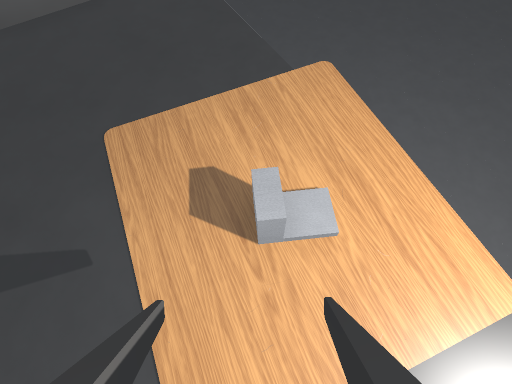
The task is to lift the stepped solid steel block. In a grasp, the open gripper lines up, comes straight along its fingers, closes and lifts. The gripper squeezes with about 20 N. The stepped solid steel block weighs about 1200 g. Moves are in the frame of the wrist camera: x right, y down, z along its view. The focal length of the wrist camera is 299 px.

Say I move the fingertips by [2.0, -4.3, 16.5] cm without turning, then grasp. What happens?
It's held firmly, and lifts cleanly.

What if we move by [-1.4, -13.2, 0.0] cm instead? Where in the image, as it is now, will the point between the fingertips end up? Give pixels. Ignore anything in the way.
[217, 57]

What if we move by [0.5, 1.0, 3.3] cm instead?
[254, 303]
